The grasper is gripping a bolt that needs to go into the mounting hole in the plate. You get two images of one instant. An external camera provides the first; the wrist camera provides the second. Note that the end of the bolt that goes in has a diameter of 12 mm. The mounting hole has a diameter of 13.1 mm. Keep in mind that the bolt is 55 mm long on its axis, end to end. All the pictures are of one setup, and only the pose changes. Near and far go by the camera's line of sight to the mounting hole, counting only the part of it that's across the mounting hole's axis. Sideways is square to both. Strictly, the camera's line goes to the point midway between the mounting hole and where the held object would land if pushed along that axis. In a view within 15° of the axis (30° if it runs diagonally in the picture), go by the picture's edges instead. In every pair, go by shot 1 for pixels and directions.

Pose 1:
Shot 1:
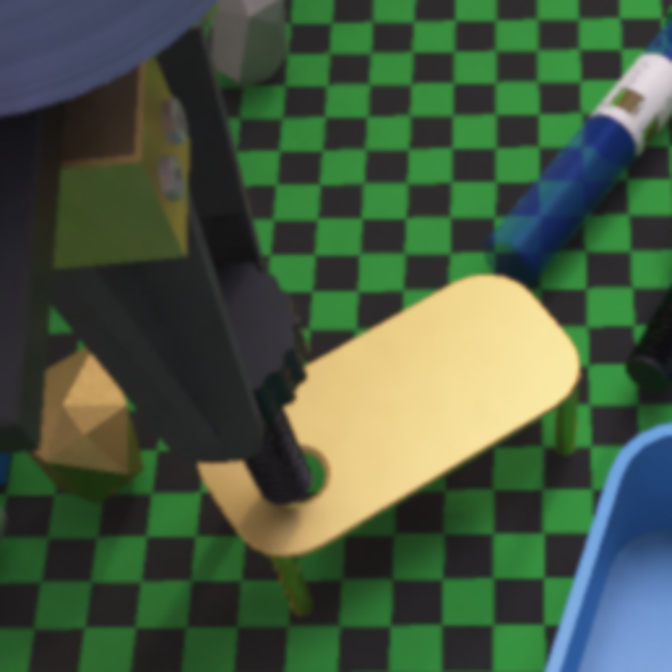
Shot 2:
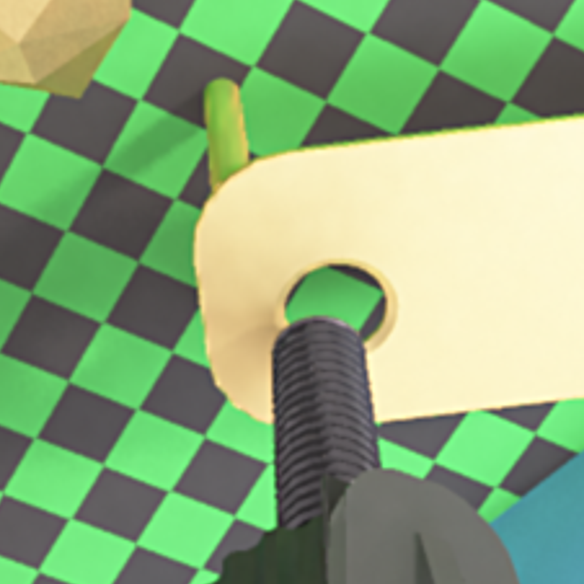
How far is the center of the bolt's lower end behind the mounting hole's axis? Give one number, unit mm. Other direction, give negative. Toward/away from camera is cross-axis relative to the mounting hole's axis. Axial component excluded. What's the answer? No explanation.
-3.4

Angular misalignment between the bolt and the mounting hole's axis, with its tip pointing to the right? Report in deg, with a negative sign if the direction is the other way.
+3

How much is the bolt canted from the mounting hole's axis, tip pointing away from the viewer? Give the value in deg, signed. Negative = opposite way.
+1
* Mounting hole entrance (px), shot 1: [294, 475]
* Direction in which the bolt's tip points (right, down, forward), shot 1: [0.06, 0.35, 0.93]
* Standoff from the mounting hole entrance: 4.3 mm

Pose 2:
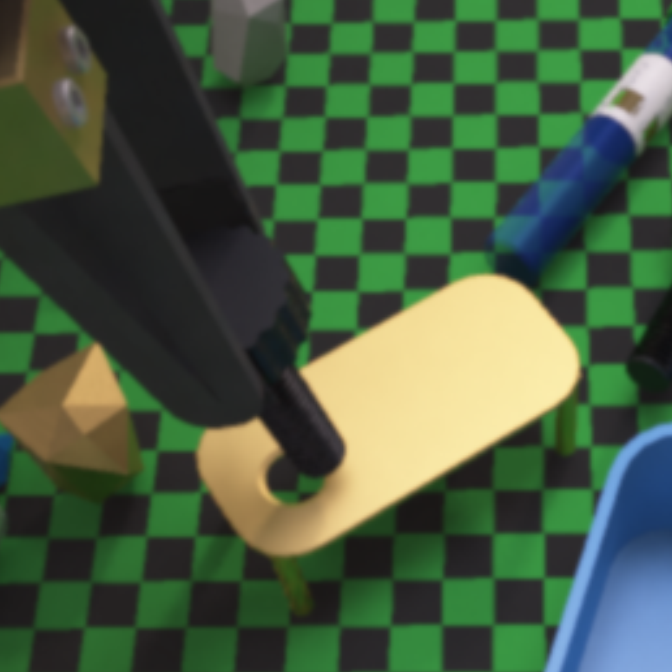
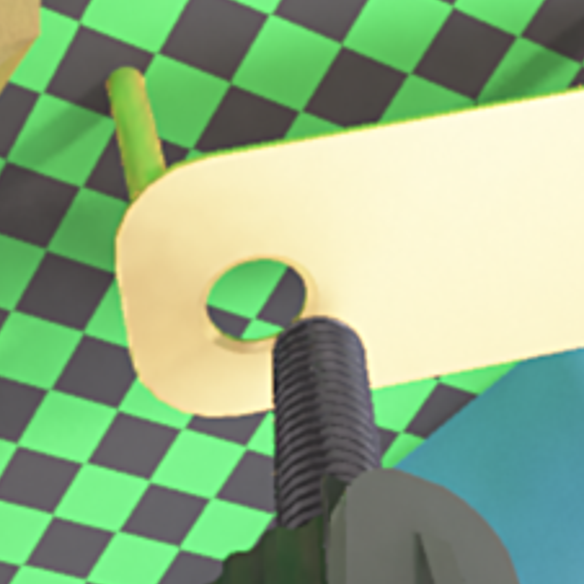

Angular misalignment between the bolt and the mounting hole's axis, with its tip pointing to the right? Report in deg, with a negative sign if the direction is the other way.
+11
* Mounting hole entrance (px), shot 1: [294, 475]
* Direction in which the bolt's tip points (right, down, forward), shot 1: [0.21, 0.37, 0.91]
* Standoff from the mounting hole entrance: 7.2 mm

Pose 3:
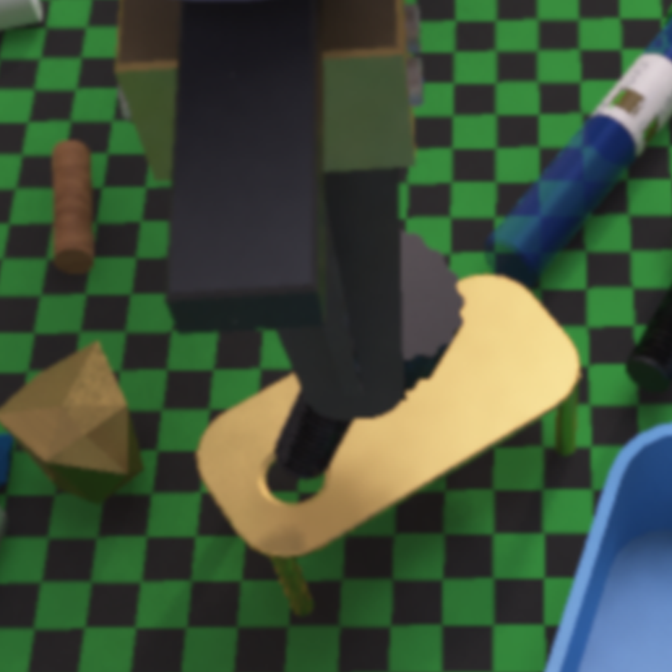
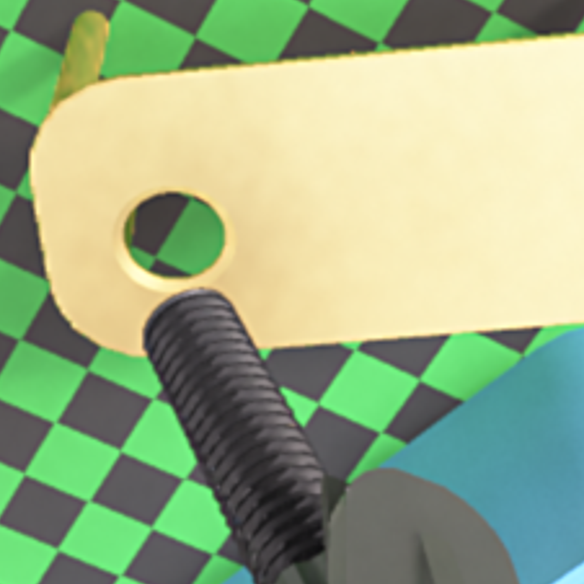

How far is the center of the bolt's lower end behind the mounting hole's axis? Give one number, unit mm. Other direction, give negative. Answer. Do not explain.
-3.7

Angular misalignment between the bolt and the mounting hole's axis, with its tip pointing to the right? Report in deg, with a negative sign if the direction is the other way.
-23
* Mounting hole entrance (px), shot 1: [294, 475]
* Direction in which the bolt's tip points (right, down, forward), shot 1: [-0.39, 0.40, 0.83]
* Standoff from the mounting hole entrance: 12.2 mm

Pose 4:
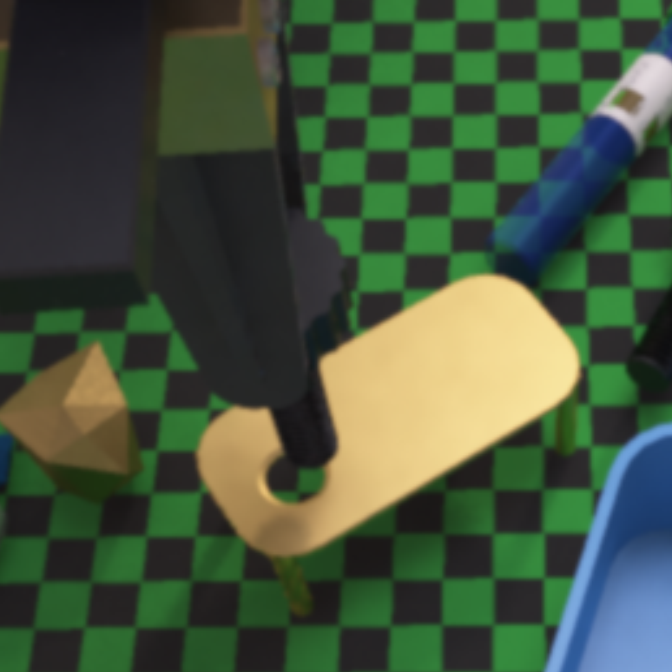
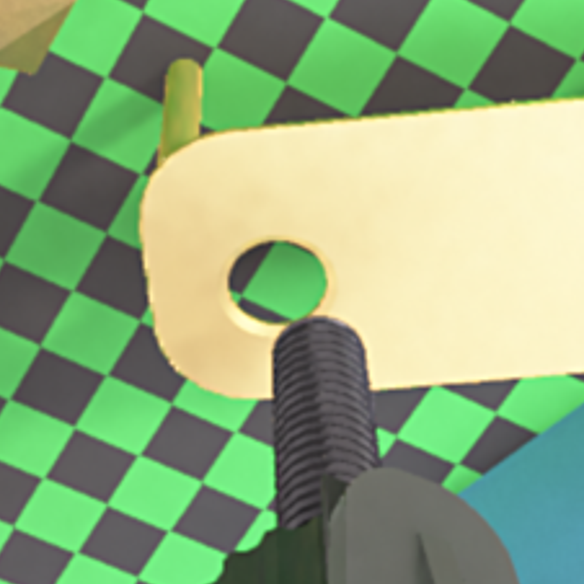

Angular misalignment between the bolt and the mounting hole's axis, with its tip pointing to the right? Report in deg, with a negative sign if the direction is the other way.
0

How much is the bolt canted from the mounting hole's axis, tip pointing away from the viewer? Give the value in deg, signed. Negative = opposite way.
0
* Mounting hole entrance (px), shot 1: [294, 475]
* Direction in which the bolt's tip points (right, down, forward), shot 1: [0.02, 0.39, 0.92]
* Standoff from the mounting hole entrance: 11.1 mm
